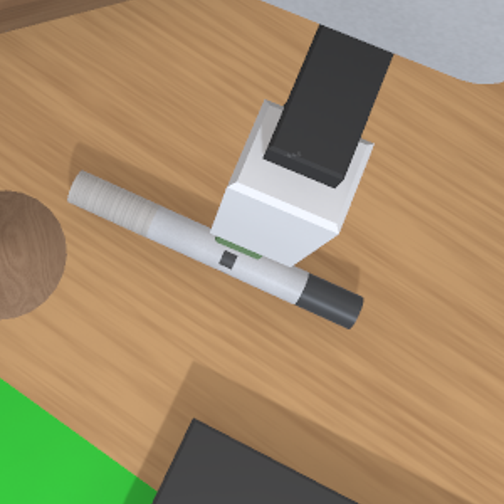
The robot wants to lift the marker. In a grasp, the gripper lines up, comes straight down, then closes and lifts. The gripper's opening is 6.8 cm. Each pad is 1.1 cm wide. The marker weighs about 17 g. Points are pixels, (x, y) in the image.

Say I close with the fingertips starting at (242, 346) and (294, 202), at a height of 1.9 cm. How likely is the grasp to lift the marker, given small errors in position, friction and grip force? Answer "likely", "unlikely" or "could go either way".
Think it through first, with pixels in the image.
Way in: clear.
Between the pads: nothing. They close 0.2 cm short of it.
Answer: unlikely
